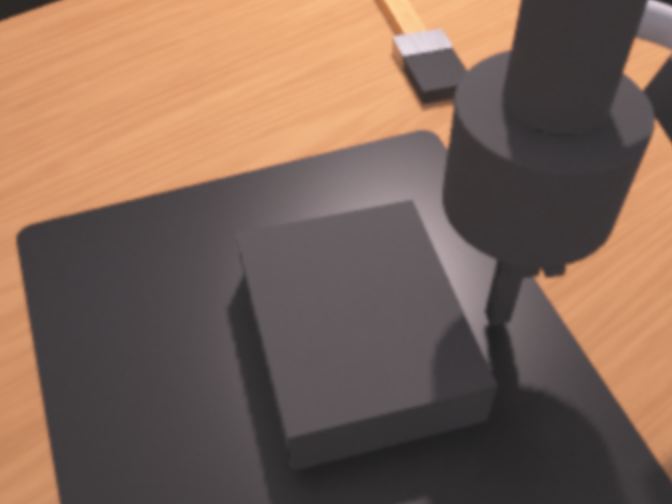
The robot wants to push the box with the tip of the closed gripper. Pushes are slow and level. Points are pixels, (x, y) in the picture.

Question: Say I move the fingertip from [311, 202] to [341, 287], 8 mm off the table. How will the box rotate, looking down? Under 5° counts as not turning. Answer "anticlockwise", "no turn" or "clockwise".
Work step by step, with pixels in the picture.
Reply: In the picture, it goes mostly down.
The center of mass is at [357, 324]. Projected to the push's height, it's at [357, 334].
The push's line passes through the center of mass.
Pushing down, through the center of mass, slides it with almost no turn.
Answer: no turn
